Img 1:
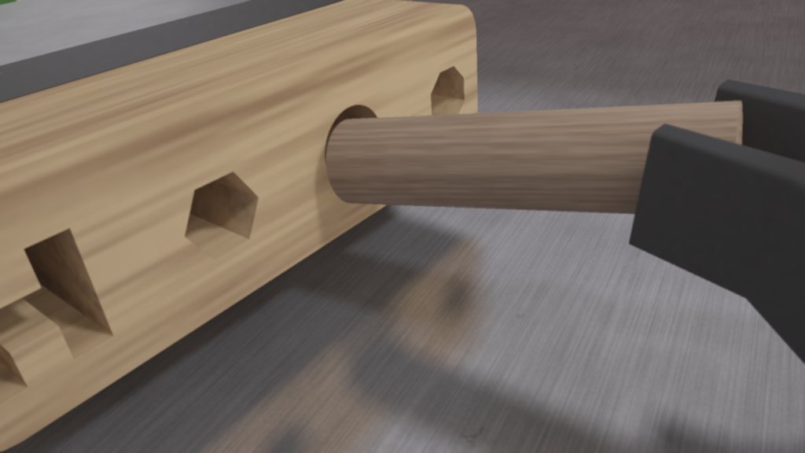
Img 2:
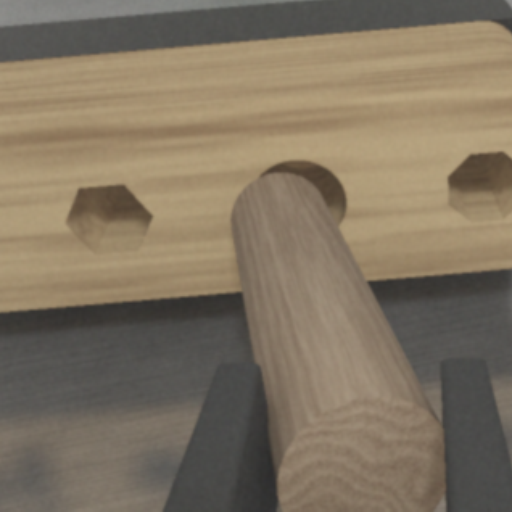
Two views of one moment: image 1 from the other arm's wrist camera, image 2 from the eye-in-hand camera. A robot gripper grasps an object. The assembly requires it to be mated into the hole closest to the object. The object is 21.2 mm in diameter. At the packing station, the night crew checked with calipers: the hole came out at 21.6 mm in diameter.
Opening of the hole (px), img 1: (354, 146)
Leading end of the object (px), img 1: (351, 161)
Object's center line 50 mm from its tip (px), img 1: (544, 160)
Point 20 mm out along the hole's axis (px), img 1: (416, 162)
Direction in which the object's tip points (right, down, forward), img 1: [-0.86, -0.05, 0.51]
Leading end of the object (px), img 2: (279, 218)
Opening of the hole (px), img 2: (298, 203)
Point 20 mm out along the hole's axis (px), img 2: (295, 253)
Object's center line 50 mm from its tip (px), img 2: (316, 328)
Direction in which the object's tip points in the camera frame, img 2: [-0.20, -0.24, 0.95]
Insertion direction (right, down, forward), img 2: [-0.03, -0.40, 0.91]
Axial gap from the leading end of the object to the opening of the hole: 2.6 mm
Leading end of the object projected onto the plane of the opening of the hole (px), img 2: (279, 212)
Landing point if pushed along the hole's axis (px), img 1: (344, 159)
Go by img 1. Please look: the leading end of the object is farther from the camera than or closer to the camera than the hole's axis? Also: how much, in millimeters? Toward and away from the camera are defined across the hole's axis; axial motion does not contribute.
Closer, 2.6 mm
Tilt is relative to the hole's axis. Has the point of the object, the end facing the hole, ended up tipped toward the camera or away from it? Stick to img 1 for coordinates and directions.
Toward the camera
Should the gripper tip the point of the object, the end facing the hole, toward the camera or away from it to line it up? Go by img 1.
Away from it
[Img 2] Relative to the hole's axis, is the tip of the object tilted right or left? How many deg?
Left, 9°
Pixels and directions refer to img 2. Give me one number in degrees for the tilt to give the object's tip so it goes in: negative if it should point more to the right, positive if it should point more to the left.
-9°
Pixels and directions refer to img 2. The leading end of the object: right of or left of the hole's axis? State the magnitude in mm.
Left, 3.8 mm
